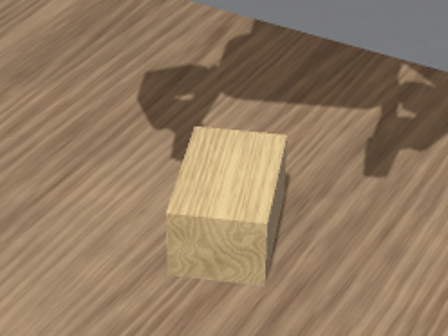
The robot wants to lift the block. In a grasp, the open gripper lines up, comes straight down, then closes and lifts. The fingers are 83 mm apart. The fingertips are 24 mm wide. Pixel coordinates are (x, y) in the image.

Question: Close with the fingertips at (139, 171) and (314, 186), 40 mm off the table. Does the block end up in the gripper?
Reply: No
